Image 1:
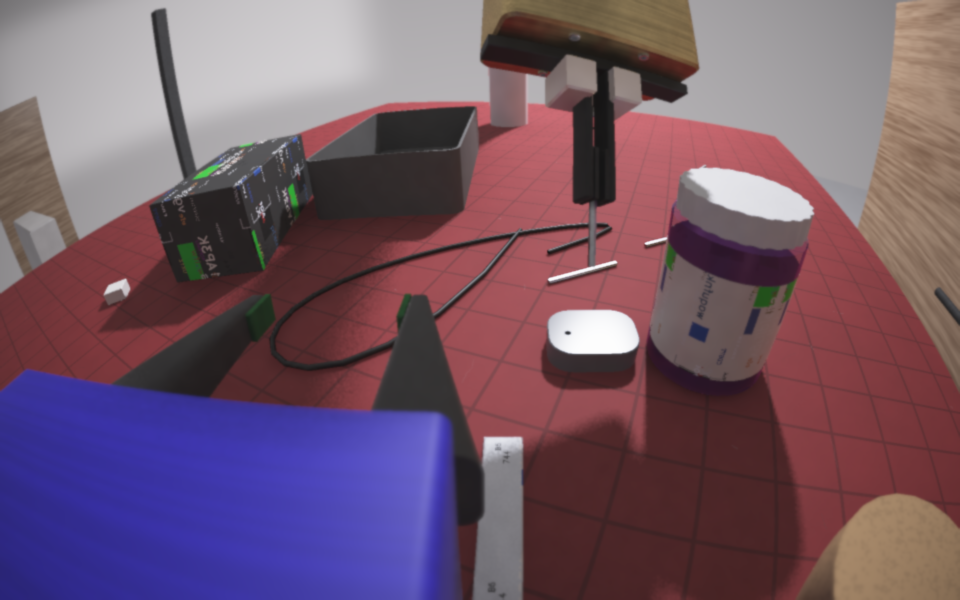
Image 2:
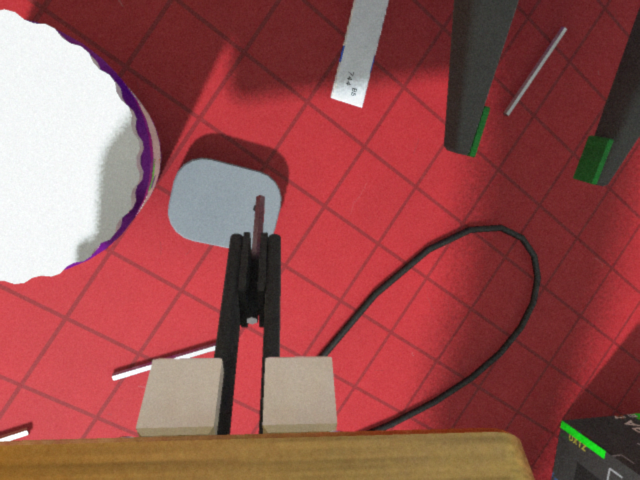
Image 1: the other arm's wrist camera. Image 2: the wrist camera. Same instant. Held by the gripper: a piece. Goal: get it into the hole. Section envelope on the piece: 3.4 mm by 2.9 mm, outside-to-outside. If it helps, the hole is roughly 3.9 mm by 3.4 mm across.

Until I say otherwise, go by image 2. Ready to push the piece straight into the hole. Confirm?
No. Tilt the piece's tail end 11° right and 31° toward the top of the picture, pivoting on its leading end. Roll it 17° clockwise, as seen from its tail end. Move the piece 4.7 mm right and 8.0 mm toward the bottom of the picture. Then push it straight in.
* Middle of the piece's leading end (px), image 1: x=591, y=267
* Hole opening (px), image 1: x=567, y=332
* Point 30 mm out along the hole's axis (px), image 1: x=572, y=279
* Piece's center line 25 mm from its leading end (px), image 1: x=592, y=208
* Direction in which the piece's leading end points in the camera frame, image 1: [-0.05, 1.00, 0.02]
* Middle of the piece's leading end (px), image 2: x=260, y=198
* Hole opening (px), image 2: x=257, y=208
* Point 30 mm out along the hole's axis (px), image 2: x=269, y=217
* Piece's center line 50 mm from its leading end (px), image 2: x=252, y=312
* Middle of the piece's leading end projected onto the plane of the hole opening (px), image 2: x=245, y=189
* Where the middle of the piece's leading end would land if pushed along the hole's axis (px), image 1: x=583, y=341
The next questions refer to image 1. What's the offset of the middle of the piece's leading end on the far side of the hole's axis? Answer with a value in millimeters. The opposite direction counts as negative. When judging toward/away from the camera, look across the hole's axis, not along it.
-5.3
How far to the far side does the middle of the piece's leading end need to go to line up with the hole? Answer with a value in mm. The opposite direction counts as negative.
5.3
